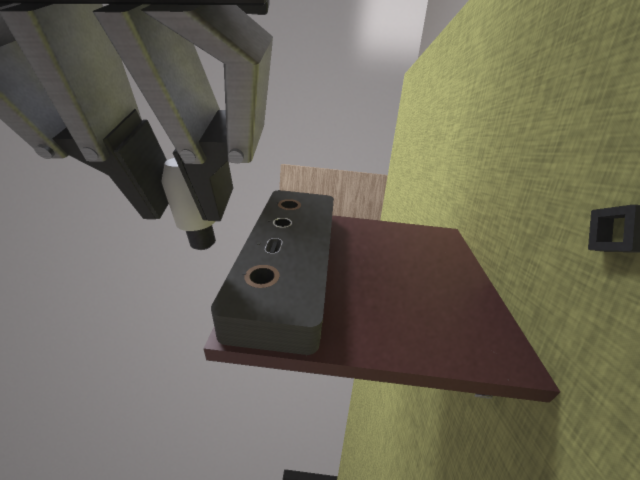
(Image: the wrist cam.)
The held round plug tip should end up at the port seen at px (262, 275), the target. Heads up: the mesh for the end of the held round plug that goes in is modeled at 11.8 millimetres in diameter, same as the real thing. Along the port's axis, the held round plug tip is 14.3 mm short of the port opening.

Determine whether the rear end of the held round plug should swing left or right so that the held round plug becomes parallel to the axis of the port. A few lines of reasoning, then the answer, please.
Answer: Tip at (203, 245)
20 mm back along its center line: (193, 208)
If it were straight, that would be at (197, 208)
The difference has a component of 3.4 px left
At about 2.44 px/mm, that's 3.4 / 2.44 = 1.4 mm
Its rear end leans asin(1.4 / 20) = 4° that way, so its tip points right
Answer: right
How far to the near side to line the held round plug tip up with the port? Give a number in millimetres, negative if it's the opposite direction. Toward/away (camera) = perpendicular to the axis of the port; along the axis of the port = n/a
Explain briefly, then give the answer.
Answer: Tip at (203, 245), port at (262, 275)
Gap along the axis ≈ 14.3 mm
Pushed straight in, it lands at (208, 267)
Its miss has a component of 15.4 px to the far side
Scale that way ≈ 1.27 px/mm
Offset = 15.4 / 1.27 = 12.1 mm
Answer: 12.1
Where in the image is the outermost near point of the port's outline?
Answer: (264, 284)
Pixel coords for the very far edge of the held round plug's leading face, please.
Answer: (204, 240)
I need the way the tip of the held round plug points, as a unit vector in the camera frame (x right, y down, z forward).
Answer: [-0.01, 0.83, 0.56]
